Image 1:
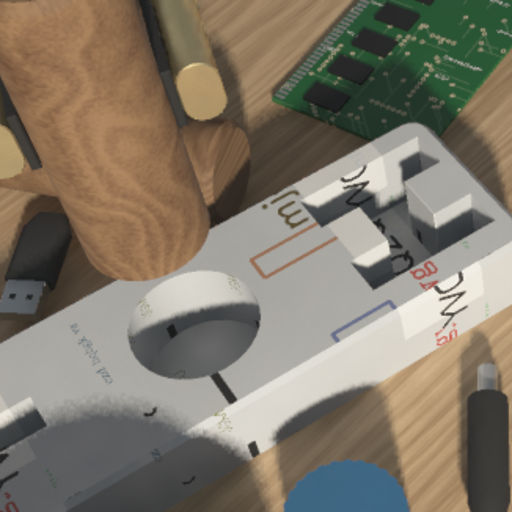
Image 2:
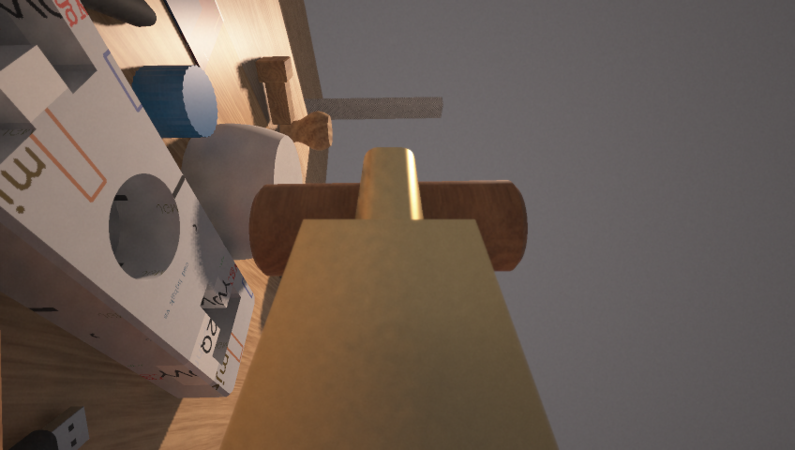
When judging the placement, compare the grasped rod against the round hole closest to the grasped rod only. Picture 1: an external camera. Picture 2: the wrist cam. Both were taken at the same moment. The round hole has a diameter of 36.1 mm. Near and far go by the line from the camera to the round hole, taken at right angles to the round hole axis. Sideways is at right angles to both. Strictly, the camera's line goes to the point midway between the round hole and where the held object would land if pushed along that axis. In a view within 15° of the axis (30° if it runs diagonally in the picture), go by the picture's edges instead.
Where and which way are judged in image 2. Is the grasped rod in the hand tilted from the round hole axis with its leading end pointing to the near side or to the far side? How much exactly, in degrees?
0.0 deg
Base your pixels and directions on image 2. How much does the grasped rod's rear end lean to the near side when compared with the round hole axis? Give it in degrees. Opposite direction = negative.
0.0
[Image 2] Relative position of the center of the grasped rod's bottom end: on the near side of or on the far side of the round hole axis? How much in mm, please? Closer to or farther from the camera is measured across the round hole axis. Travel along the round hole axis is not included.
Far side, 1 mm
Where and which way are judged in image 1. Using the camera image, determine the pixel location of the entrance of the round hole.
x=194, y=323
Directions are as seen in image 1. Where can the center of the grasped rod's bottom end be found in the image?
x=148, y=235
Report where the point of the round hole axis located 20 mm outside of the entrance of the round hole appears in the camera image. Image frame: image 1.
x=175, y=278
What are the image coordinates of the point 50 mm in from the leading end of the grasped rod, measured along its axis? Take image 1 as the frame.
x=87, y=87
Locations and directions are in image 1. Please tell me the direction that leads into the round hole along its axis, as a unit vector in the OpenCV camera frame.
[0.09, 0.55, 0.83]
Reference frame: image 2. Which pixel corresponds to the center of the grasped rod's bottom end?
x=264, y=230
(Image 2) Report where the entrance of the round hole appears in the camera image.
x=149, y=227
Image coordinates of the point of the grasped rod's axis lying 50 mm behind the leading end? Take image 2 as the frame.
x=409, y=227
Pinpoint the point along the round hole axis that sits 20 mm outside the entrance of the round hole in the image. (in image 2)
x=208, y=225
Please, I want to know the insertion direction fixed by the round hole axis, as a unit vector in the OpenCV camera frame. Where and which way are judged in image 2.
[-1.00, 0.02, -0.01]
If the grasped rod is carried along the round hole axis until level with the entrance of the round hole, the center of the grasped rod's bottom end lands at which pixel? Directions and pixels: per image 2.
x=152, y=232
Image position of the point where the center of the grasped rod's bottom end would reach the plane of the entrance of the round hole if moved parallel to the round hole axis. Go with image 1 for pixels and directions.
x=186, y=326
